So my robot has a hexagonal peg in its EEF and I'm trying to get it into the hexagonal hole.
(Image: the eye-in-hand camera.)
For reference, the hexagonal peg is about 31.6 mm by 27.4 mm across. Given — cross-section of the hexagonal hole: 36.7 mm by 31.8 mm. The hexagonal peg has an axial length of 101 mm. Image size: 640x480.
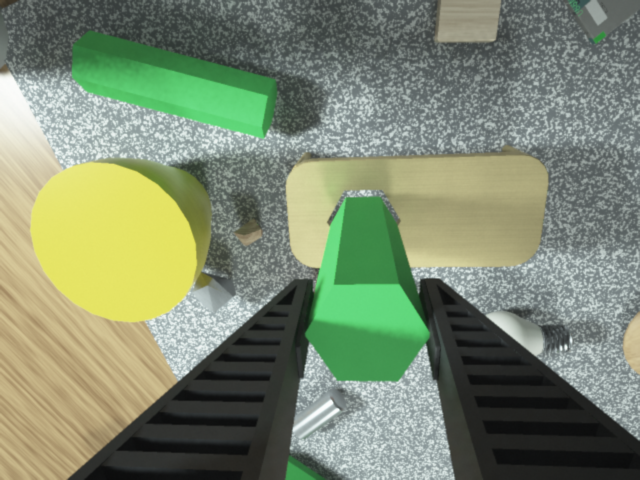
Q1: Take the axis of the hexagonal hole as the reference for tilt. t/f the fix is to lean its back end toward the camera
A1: false
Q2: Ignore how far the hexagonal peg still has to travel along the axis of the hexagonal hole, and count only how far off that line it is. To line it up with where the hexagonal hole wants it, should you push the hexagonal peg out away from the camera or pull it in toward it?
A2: Push out
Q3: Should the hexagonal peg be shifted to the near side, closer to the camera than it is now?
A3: No
